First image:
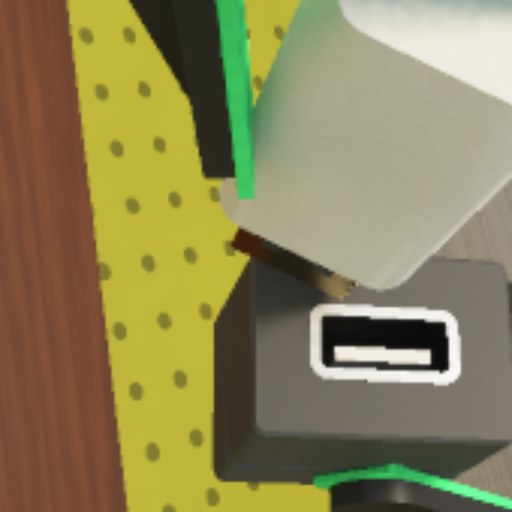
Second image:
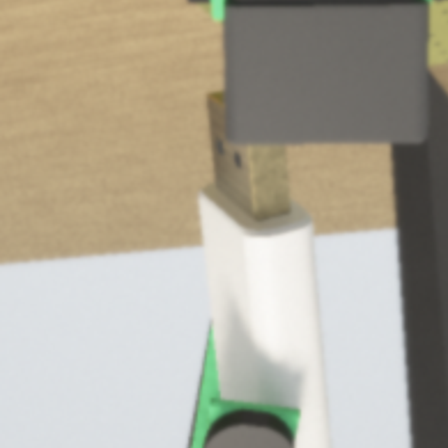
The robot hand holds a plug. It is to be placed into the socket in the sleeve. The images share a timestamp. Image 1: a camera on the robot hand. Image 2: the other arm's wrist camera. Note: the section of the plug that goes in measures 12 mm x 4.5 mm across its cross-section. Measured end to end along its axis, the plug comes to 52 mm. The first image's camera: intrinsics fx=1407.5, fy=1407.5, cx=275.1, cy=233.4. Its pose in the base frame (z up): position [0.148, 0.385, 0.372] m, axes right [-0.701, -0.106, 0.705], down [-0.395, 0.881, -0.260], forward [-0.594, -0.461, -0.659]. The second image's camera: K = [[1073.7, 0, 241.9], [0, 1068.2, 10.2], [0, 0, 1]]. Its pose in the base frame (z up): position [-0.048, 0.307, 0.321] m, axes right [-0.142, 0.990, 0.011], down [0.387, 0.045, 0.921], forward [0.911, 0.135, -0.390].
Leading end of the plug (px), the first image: (294, 253)
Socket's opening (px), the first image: (385, 343)
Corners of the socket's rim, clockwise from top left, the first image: (320, 314), (447, 321), (449, 373), (321, 367)
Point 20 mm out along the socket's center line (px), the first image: (451, 275)
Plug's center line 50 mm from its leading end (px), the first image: (444, 37)
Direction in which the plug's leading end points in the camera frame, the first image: [-0.17, 0.28, 0.94]
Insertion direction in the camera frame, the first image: [-0.20, 0.35, 0.91]
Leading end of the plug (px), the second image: (242, 101)
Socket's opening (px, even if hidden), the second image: (319, 107)
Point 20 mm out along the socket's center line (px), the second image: (319, 288)
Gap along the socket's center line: 1.7 mm
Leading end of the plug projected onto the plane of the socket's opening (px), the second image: (242, 86)
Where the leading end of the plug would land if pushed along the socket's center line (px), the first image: (291, 259)

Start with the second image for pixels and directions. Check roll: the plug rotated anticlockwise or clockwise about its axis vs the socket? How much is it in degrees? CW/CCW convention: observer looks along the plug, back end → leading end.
Clockwise, 23 degrees

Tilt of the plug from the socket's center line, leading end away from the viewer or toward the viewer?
Toward

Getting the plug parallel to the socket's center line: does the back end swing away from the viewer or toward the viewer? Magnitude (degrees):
Toward, 2 degrees

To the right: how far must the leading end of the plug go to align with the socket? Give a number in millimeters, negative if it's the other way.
8.2

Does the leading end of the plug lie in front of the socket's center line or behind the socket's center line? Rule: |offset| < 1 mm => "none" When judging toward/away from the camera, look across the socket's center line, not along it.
Behind

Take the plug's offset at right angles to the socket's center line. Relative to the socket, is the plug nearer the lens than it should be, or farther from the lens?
Farther

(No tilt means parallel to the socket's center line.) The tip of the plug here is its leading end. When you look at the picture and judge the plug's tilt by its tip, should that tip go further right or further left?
The tip should go further right.

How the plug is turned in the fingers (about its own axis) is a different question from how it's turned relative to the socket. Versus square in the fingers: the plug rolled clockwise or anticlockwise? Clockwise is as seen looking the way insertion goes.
Clockwise

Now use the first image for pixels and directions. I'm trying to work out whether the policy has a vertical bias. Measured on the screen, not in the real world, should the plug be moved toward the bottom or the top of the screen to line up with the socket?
Bottom

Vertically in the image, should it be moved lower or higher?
Lower
